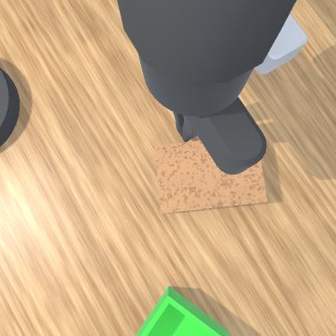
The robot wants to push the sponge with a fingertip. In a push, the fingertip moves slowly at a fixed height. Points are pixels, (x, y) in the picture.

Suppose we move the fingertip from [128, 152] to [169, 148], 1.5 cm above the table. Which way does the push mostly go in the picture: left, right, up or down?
right

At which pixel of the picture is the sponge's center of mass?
[208, 174]

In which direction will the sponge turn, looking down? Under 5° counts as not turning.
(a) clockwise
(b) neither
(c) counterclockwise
a
